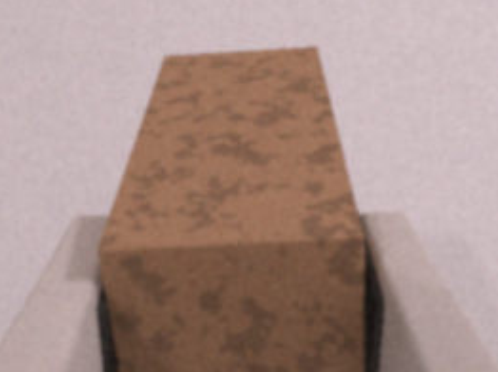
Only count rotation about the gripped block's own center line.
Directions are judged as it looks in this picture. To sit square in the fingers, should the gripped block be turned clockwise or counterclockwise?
clockwise
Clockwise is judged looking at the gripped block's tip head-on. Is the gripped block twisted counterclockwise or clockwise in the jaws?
clockwise
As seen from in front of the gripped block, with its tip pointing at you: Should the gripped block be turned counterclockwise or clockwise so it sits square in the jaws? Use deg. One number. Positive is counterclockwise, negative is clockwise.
3.7
